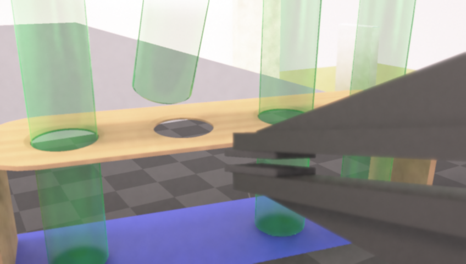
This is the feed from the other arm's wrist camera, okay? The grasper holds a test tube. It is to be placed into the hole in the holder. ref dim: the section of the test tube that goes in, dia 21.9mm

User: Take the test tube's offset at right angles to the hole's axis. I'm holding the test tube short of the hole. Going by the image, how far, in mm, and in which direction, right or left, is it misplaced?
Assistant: 7.6 mm, left

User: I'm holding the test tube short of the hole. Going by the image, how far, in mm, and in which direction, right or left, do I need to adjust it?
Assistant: 7.6 mm, right

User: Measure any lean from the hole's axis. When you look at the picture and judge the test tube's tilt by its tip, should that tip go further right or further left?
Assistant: The tip should go further right.

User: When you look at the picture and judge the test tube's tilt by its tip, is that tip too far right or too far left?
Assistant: The tip is too far left.

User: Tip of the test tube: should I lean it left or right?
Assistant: Right.

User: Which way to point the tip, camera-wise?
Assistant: Toward the camera.

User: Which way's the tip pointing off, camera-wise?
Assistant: Away from the camera.

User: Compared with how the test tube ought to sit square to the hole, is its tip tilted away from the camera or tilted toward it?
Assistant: Away from the camera

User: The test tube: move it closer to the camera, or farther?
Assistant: Closer

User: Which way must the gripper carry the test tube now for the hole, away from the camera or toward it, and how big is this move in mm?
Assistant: Toward the camera, 3.0 mm.

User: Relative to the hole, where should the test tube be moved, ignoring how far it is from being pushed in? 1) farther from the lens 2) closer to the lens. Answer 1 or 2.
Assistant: 2
